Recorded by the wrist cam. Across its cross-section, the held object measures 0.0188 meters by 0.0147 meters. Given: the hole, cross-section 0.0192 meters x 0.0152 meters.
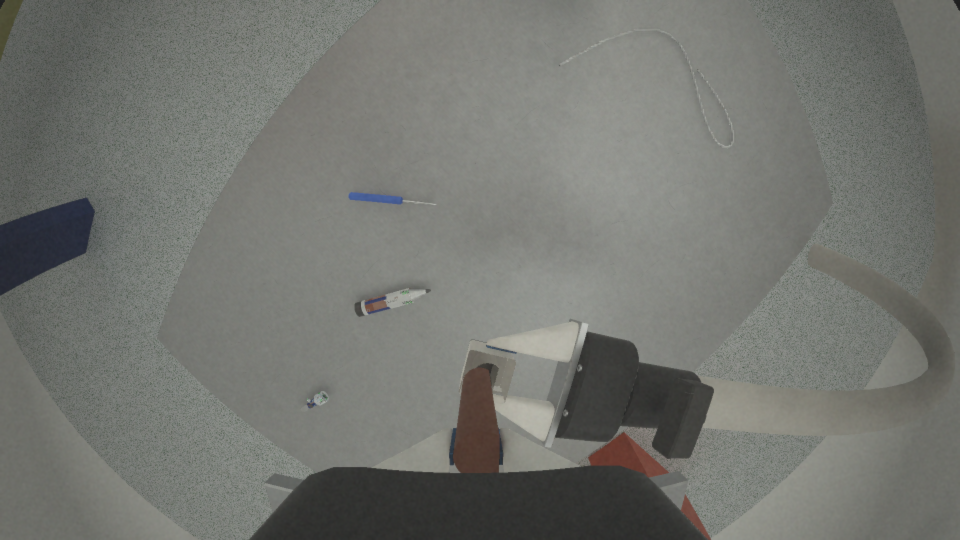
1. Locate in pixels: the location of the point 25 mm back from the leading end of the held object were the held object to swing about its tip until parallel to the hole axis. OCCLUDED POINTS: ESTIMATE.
(479, 397)
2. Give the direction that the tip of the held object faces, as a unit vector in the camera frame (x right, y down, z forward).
[-0.01, 0.03, 1.00]
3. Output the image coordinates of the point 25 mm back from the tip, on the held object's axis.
(479, 397)
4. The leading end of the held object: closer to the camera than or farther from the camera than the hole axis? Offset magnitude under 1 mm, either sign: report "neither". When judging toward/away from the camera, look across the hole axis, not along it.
Closer
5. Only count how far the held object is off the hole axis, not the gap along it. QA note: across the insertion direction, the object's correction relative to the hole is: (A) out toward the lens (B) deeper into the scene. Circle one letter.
B
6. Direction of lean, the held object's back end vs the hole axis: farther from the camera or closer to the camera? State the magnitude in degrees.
0.0 degrees
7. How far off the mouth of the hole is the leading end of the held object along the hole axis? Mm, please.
24.5 mm
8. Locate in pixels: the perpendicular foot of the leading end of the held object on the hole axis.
(488, 389)
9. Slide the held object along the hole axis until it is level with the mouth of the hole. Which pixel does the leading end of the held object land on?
(478, 372)
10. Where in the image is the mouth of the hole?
(487, 377)
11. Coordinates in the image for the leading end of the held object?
(479, 383)
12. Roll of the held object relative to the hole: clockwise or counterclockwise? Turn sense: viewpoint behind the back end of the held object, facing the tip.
Counterclockwise
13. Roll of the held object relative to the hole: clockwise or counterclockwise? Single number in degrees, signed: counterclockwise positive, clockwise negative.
14.6
